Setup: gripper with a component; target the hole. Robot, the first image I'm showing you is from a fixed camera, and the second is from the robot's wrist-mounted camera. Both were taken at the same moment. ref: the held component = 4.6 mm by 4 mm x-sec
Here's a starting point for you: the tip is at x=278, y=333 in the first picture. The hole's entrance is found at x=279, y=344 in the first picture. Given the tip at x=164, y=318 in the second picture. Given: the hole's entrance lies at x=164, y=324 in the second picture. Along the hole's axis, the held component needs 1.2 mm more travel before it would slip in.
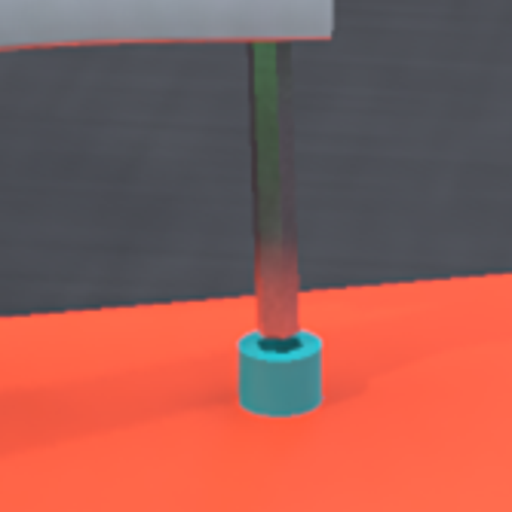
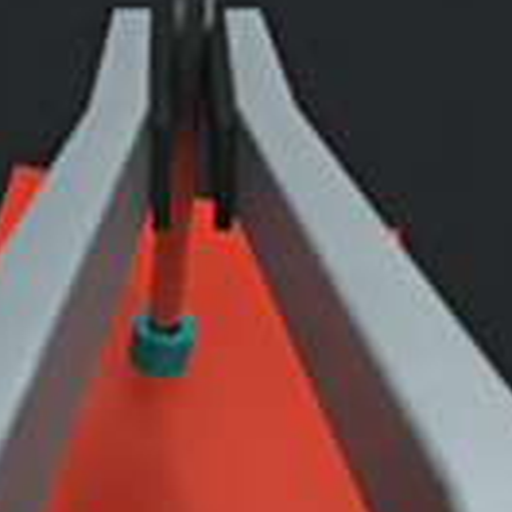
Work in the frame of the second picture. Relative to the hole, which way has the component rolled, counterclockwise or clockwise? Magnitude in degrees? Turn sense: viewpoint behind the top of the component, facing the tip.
Unclear from this view: somewhere between 10° clockwise and 18° counterclockwise. A closer look or another angle would help.
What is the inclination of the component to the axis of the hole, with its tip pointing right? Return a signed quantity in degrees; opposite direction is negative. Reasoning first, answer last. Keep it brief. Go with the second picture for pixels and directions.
Tip at x=164, y=318
50 mm back along its center line: x=193, y=12
If it were straight, that would be at x=224, y=16
The difference has a component of 30.3 px left
At about 8.36 px/mm, that's 30.3 / 8.36 = 3.6 mm
Its top leans asin(3.6 / 50) = 4° that way, so its tip points right
=> 4
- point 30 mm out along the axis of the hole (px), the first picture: x=276, y=79
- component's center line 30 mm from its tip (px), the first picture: x=269, y=61
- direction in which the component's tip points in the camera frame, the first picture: [-0.02, 0.94, 0.35]
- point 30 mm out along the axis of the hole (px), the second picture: x=198, y=156
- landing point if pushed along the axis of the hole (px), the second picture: x=162, y=324
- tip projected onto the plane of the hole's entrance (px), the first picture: x=278, y=343
